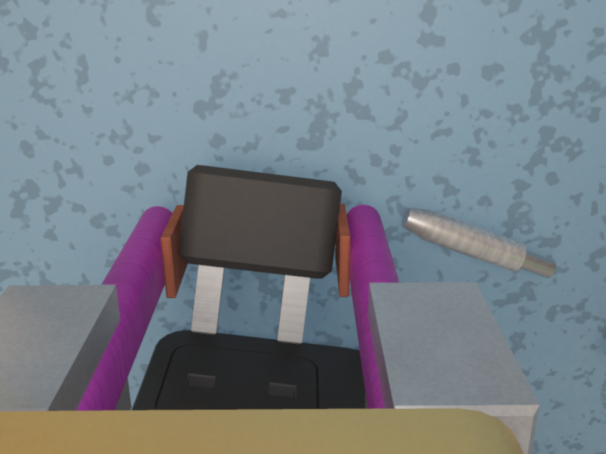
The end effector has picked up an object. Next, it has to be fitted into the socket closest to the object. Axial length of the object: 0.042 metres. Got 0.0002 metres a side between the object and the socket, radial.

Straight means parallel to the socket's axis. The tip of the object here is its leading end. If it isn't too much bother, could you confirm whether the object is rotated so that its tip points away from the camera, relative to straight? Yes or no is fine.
No
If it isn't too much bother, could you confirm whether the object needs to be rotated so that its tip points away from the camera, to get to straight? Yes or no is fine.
Yes
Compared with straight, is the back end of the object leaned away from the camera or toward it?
Away from the camera
